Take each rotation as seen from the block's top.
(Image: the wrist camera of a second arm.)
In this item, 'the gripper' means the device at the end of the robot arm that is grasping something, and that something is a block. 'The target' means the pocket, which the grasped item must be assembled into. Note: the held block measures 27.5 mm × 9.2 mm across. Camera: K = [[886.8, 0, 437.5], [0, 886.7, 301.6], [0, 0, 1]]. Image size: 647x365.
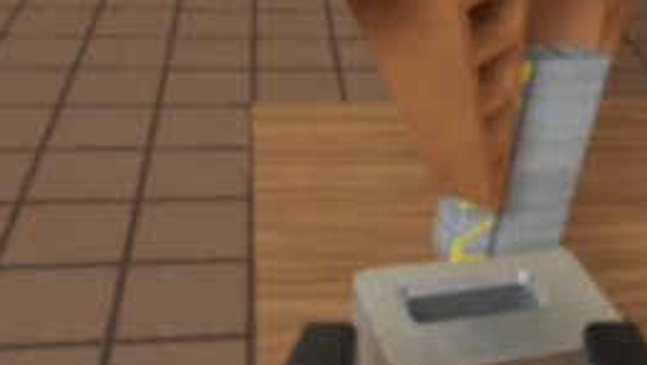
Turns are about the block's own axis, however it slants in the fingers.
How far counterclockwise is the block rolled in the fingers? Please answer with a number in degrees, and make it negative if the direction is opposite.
-29
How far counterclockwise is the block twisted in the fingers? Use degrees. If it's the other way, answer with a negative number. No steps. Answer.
-29
